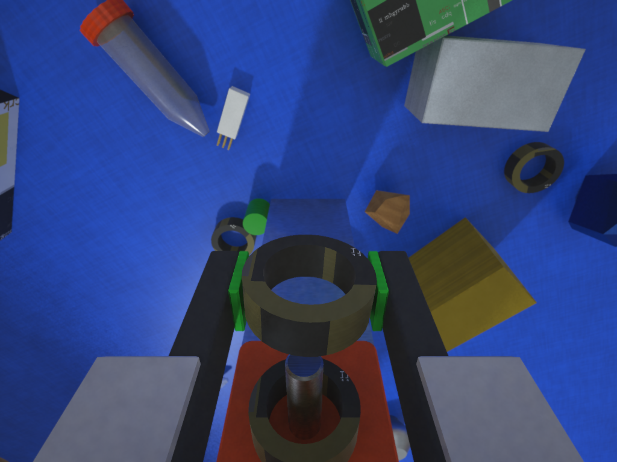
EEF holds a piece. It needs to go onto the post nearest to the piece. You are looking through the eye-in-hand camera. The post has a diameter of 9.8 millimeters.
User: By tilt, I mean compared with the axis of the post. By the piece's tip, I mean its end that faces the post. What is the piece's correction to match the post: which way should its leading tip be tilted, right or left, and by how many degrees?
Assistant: Right, 3 degrees

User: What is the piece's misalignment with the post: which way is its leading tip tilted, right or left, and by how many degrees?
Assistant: Left, 3 degrees

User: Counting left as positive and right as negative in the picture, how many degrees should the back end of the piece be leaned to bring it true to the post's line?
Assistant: 3°

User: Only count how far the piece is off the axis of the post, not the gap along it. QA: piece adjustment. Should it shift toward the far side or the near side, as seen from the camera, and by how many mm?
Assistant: Near side, 7.9 mm

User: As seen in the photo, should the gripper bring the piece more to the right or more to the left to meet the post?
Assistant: It should bring it more to the left.

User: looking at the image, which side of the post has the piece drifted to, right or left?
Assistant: right

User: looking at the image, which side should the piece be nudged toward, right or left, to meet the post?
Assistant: left
